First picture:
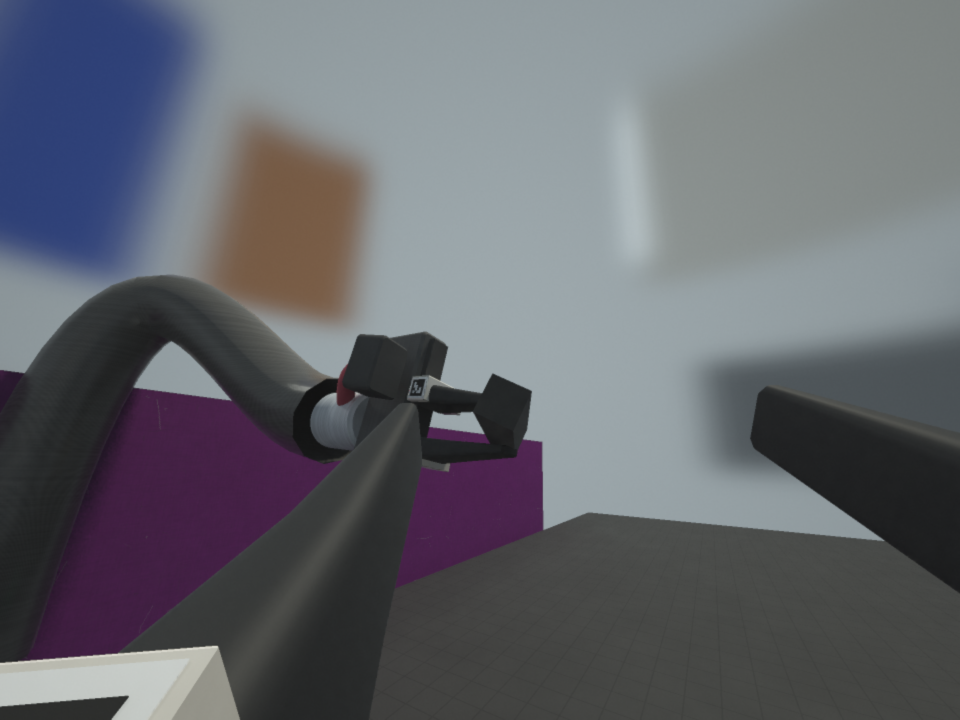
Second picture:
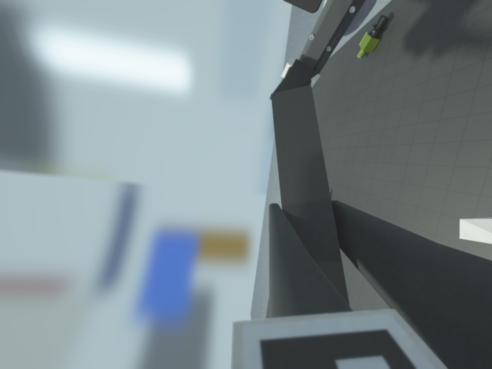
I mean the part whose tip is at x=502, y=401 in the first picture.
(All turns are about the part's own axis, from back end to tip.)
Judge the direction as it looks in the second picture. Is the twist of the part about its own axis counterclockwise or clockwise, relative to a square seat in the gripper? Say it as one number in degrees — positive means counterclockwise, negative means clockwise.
16.5

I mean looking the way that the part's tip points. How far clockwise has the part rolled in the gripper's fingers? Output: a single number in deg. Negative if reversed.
-16.5

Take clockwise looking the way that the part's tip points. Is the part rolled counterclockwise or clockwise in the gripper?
counterclockwise

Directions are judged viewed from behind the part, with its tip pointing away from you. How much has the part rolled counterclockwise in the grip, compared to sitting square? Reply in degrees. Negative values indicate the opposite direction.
16.5
